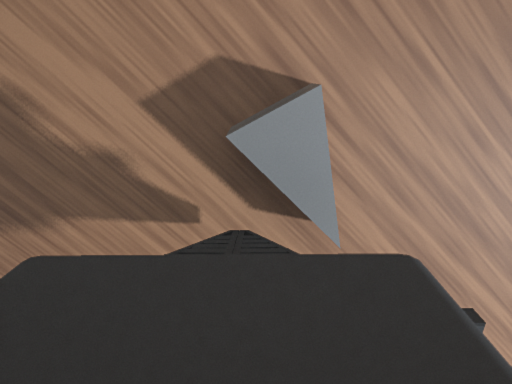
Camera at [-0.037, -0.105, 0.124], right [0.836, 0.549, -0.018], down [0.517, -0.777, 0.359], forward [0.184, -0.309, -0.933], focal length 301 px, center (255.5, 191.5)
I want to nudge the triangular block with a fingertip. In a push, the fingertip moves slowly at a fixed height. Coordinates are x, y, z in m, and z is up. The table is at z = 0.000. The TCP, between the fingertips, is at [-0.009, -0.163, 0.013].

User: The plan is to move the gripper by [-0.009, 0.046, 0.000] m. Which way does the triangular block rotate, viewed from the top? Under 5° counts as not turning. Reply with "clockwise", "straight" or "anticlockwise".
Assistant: clockwise

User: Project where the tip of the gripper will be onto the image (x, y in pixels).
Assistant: [284, 135]

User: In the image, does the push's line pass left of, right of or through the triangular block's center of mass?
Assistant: Left of it

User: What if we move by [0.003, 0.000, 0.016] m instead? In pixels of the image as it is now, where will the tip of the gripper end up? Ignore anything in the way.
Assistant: [244, 264]

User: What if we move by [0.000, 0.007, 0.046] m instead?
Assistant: [241, 305]
